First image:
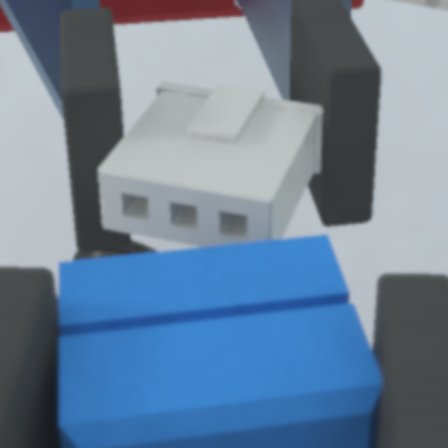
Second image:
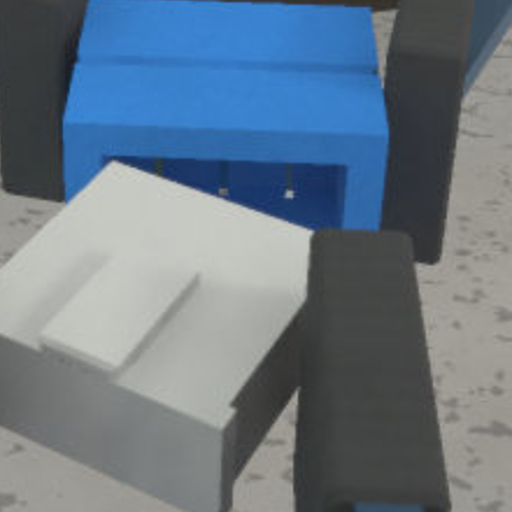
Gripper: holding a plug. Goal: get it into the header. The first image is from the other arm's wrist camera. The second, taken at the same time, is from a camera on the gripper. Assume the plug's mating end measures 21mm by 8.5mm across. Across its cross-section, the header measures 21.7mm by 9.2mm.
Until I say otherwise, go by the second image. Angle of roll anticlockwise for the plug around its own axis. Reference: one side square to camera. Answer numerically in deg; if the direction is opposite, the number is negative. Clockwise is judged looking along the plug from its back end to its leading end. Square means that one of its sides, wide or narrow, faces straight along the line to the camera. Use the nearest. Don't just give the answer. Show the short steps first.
Across its leading end, its midline runs from [115, 200] to [344, 284]
Square to the camera, that would run from [128, 155] to [324, 328]
So it's rolled about 29° anticlockwise
Answer: 29

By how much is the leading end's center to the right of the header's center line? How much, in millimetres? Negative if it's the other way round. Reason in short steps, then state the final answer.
Leading end at [225, 240], header at [222, 202]
Gap along the axis ≈ 10.8 mm
Pushed straight in, it lands at [227, 161]
Its miss has a component of 3.6 px to the right
Scale that way ≈ 11.3 px/mm
Offset = 3.6 / 11.3 = 0.3 mm
Answer: 0.3

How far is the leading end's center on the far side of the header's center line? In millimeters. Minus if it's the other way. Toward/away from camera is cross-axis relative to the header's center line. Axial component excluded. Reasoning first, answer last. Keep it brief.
The second image: leading end at [225, 240], header at [222, 202]
The first image: leading end at [183, 215], header at [198, 306]
Let g be the gap along the axis, d the offset away from the second image's camera, and s the offset to the right in the second image
s ≈ 0.3 mm
In the second image it looks 3.1 mm out along the axis: 0.61 g + 0.79 d = 3.1
In the first image it looks 10.4 mm out along the axis: 0.65 g - 0.75 d + 0.09 s = 10.4
Solving: g = 10.8 mm, d = -4.4 mm
Answer: -4.4

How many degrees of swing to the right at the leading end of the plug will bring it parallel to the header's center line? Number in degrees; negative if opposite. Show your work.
Leading end at [225, 240]
20 mm back along its center line: [91, 397]
If it were straight, that would be at [219, 426]
The difference has a component of 129.9 px to the left
At about 14.41 px/mm, that's 129.9 / 14.41 = 9.0 mm
Its back end leans asin(9.0 / 20) = 27° that way, so its leading end points to the right
Answer: -27

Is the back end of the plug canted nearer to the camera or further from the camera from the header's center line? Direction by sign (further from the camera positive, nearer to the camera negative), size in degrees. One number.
0

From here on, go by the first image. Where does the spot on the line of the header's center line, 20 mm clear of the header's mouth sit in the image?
[179, 202]

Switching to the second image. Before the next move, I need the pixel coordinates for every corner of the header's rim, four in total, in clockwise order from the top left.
[101, 155], [348, 164], [340, 247], [102, 237]

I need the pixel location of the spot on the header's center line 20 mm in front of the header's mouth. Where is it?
[217, 362]

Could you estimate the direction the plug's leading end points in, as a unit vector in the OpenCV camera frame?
[0.48, -0.41, 0.78]

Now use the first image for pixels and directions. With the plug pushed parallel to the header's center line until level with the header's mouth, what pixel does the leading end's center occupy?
[194, 274]
